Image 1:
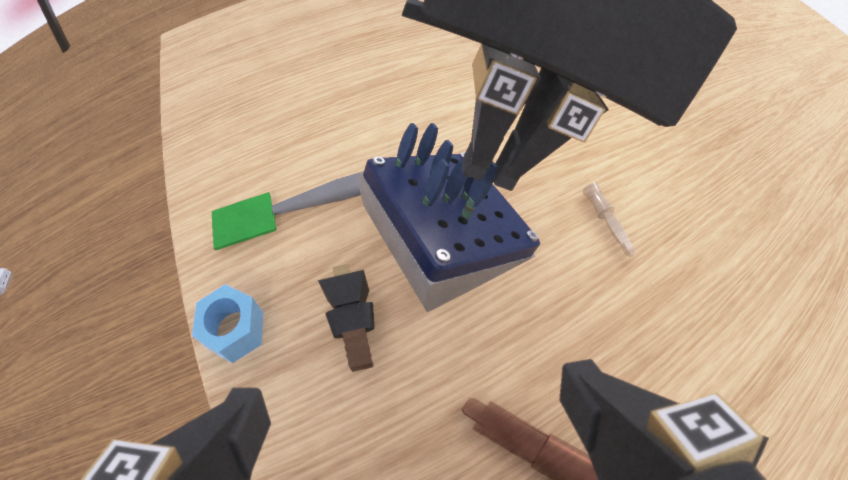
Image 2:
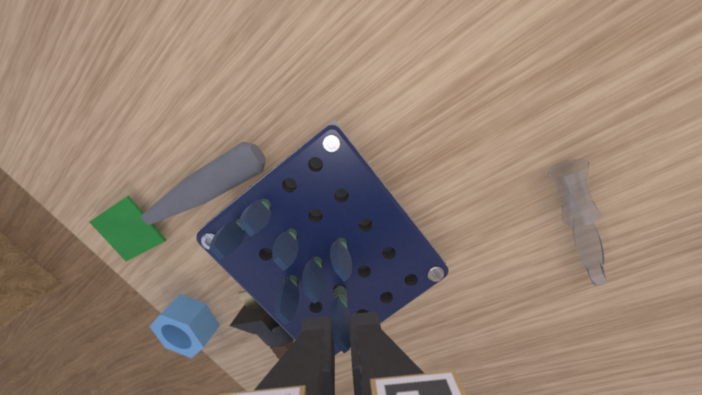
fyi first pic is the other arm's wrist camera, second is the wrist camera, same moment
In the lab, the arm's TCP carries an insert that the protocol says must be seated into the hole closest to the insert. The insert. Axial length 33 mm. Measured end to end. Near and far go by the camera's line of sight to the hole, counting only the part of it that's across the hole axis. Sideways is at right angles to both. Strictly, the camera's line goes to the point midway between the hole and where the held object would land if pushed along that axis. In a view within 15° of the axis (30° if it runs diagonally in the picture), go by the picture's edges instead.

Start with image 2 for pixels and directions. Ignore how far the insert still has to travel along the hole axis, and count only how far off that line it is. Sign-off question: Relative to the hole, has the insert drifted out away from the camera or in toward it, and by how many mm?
In toward the camera, 1.0 mm
